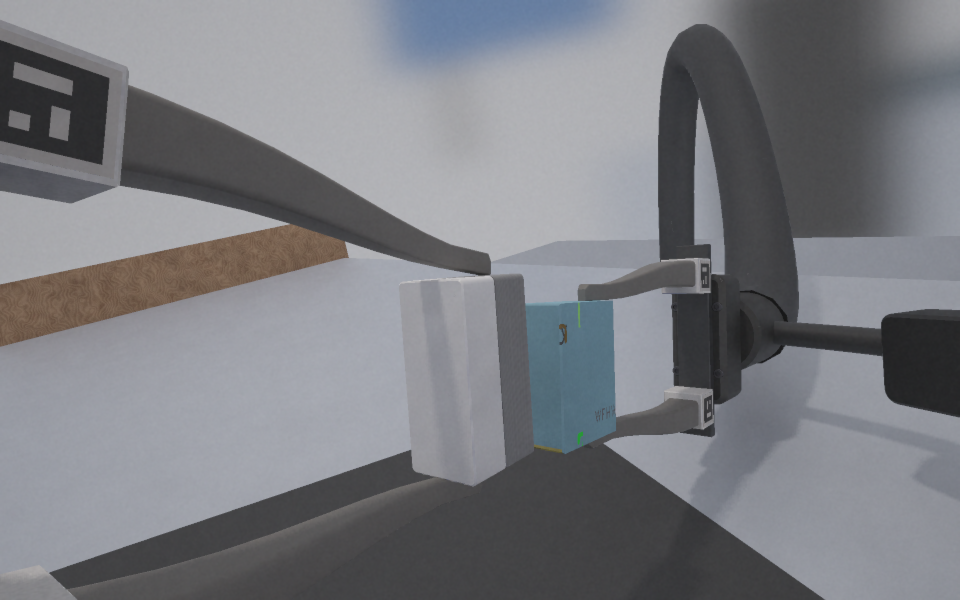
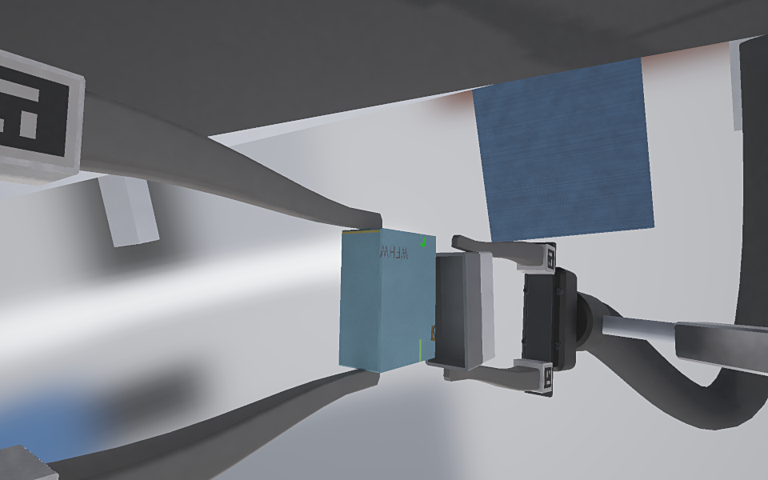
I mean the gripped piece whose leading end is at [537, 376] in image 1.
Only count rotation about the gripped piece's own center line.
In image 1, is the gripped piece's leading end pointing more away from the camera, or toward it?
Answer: toward
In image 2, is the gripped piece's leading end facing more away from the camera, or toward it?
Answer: away
